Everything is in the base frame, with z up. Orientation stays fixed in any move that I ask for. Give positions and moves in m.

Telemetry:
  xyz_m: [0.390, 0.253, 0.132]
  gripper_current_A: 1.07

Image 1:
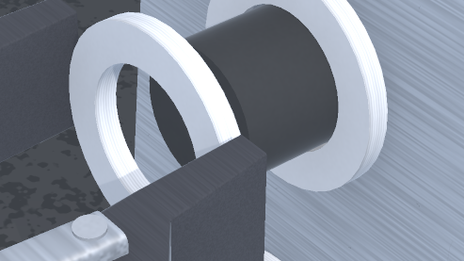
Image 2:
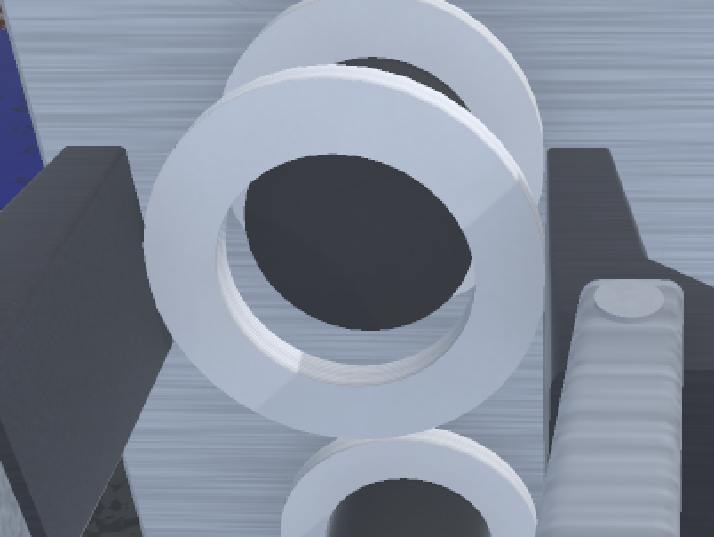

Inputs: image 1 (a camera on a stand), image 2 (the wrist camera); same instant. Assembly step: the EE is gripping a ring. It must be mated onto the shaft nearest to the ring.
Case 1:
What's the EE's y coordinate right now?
0.253 m
